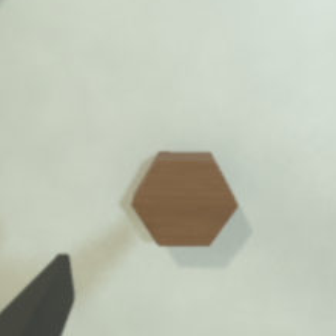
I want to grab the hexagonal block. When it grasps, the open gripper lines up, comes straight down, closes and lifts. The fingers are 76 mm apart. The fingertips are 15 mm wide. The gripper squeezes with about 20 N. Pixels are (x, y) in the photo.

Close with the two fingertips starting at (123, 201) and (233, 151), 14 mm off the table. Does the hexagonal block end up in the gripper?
Yes
